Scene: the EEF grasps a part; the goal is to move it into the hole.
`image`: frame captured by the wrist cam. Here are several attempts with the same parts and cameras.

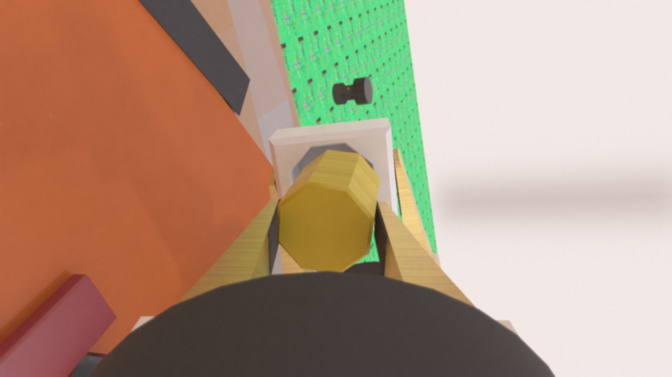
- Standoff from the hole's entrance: 3 mm

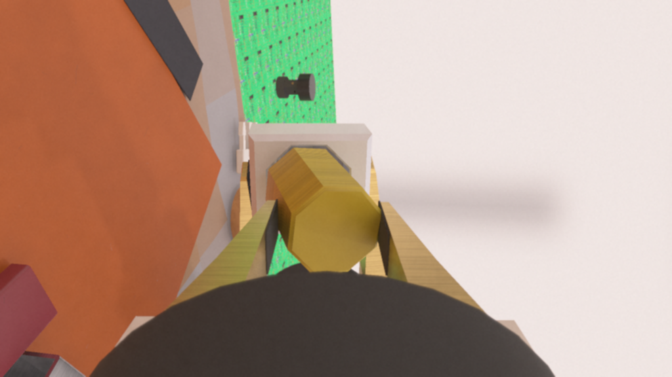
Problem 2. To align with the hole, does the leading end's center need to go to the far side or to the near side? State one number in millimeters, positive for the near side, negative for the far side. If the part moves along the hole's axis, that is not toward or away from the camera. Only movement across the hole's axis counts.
-2
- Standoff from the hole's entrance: 3 mm

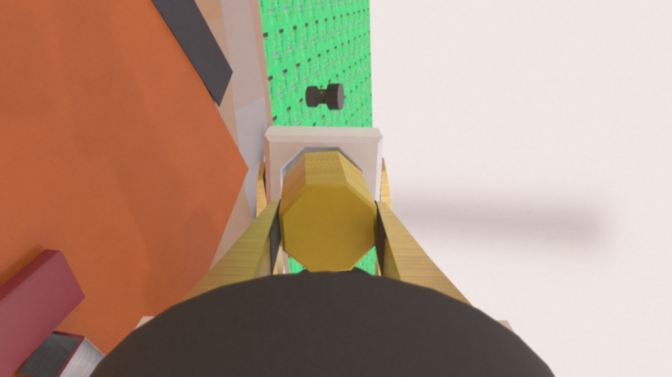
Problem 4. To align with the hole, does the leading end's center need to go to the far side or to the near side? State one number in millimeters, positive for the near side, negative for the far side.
-2
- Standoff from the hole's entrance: 10 mm

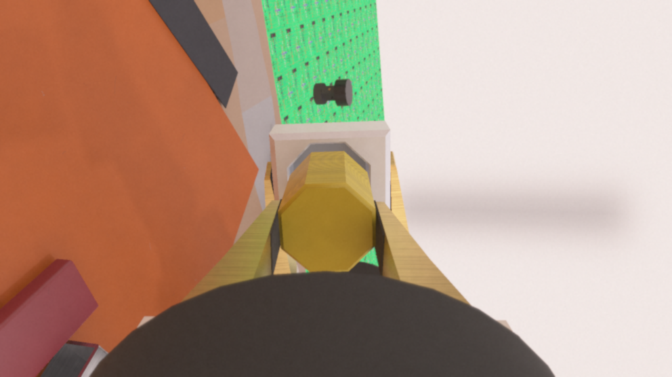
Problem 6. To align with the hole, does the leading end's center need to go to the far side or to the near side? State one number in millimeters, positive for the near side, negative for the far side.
0
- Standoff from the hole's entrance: 6 mm

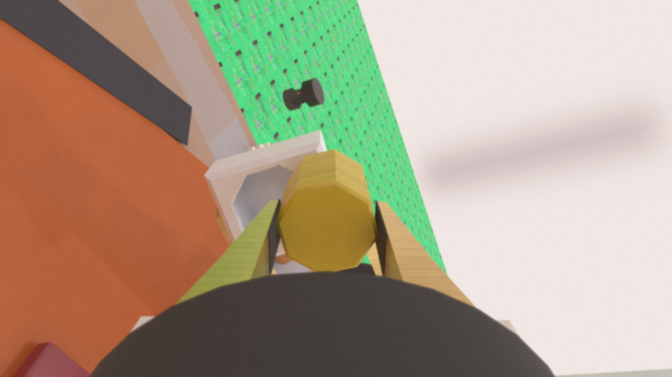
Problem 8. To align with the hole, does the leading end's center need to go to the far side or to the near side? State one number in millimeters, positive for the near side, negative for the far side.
-12
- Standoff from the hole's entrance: 2 mm
